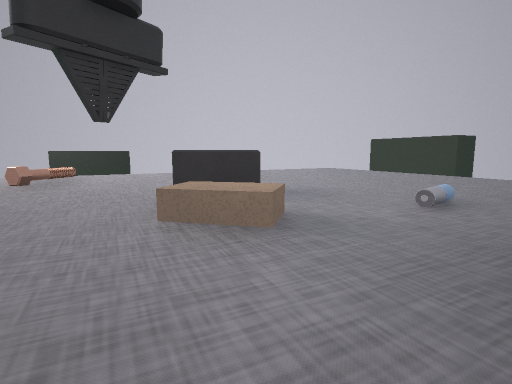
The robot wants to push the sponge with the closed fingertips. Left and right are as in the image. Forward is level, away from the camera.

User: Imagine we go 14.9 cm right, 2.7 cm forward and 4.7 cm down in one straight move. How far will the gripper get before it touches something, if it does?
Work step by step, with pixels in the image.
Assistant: Path of the gripper's tip: (101, 122) to (276, 175)
Height above the table: 7.9 cm to 3.2 cm
Nothing is in the way.
Answer: All the way
